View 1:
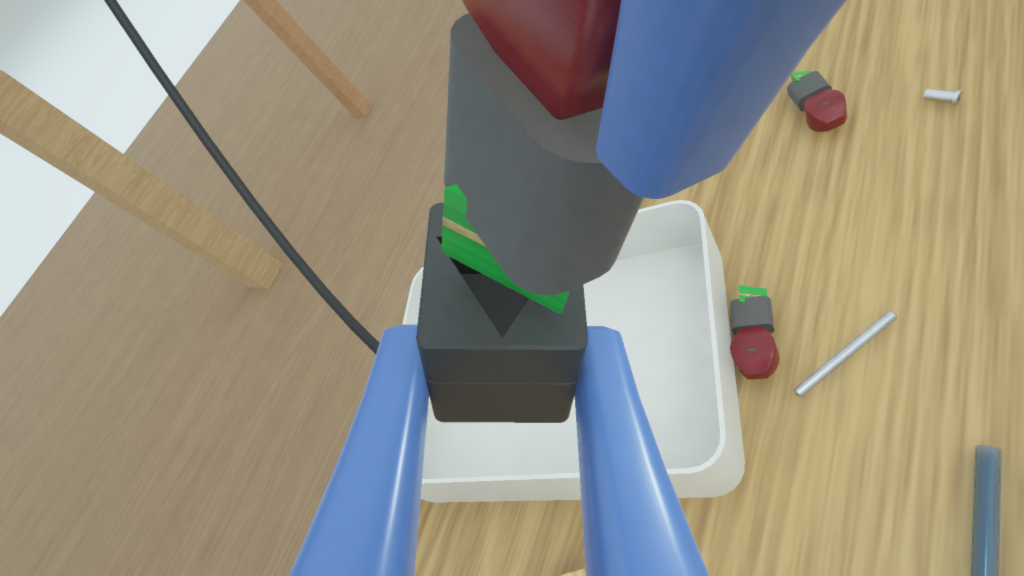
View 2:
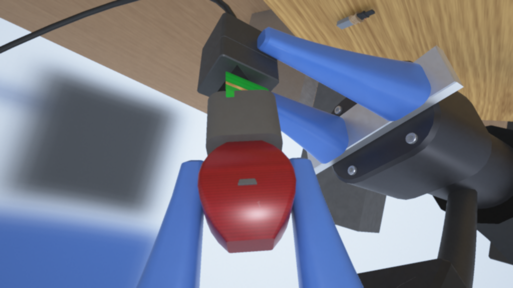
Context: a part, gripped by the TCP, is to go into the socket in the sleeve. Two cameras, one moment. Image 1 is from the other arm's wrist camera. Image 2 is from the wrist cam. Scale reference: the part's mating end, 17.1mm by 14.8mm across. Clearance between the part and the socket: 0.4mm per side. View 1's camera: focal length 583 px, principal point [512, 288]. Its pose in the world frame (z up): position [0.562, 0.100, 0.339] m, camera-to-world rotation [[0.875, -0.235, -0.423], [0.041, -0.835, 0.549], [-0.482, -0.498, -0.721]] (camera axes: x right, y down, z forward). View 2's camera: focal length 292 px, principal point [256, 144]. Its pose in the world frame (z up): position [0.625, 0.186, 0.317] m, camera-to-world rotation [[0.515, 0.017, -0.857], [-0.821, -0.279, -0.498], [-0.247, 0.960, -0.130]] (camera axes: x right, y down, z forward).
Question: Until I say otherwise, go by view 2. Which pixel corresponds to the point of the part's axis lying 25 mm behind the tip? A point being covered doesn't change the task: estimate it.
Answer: [244, 143]
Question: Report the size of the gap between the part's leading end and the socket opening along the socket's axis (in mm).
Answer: 2.6
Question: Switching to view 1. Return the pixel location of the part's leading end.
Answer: [518, 258]
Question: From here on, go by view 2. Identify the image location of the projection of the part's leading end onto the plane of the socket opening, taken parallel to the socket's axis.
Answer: [241, 84]
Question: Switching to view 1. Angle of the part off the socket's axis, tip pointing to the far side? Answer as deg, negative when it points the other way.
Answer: 0
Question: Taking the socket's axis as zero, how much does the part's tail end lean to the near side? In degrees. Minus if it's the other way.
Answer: 0
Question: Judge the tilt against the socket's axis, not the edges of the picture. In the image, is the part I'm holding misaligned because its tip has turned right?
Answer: No
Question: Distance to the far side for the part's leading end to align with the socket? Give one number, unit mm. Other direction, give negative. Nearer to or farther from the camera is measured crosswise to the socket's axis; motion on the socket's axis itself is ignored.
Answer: +0.3
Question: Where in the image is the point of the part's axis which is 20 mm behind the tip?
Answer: [545, 137]
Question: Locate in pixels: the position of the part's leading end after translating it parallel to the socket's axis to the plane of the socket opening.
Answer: [517, 270]
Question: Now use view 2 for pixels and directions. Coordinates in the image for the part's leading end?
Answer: [241, 89]
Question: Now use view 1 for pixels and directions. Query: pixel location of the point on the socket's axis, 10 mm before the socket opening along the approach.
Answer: [503, 217]
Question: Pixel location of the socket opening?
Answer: [502, 268]
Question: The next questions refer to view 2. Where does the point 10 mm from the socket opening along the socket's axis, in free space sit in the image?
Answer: [237, 108]
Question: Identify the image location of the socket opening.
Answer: [237, 87]
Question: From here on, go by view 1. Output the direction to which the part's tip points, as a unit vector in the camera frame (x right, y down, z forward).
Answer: [-0.13, 0.57, 0.81]
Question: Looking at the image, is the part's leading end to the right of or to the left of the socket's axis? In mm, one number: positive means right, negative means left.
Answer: +2.0
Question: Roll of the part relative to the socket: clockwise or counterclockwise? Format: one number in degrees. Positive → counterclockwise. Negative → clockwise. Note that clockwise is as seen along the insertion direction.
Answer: +31
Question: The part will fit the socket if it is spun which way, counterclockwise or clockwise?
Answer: clockwise
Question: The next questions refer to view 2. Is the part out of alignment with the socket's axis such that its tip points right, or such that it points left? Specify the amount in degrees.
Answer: 3 degrees left
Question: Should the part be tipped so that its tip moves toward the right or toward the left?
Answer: Its tip should move toward the right.
